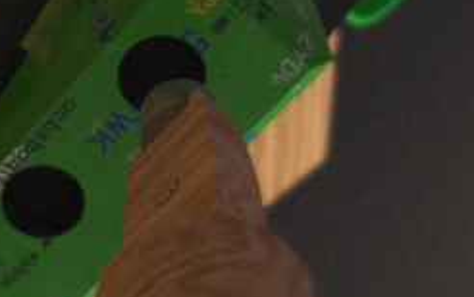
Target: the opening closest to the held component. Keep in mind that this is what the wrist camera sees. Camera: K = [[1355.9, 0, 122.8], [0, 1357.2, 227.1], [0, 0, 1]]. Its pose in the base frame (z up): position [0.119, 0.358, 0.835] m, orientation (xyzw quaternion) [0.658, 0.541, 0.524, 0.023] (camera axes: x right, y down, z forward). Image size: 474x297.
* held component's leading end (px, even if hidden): (180,115)
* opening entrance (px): (161,76)
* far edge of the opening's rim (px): (166,116)
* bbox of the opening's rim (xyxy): [117, 35, 206, 116]
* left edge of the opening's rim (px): (117,81)
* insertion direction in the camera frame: [-0.02, -0.52, 0.85]
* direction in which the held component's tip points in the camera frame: [-0.01, -0.47, 0.89]
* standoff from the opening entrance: 10.1 mm
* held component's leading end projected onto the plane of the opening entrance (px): (176,82)
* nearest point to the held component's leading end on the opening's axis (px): (165,110)
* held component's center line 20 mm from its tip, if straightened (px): (189,193)
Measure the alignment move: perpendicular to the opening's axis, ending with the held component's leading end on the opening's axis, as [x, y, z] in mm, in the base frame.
[-0.5, -1.4, -1.5]
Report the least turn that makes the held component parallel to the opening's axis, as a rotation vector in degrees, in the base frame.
[-1, 3, 2]
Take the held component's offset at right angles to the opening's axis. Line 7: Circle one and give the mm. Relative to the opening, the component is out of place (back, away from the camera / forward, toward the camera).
Back, away from the camera, 1.0 mm
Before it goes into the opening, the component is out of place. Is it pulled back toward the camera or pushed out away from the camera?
Pushed out
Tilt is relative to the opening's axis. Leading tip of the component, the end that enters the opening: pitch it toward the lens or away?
Toward the lens
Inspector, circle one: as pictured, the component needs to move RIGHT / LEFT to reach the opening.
Left
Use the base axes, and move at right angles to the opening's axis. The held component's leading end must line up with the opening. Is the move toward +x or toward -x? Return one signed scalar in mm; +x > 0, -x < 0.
-0.5
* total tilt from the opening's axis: 4°
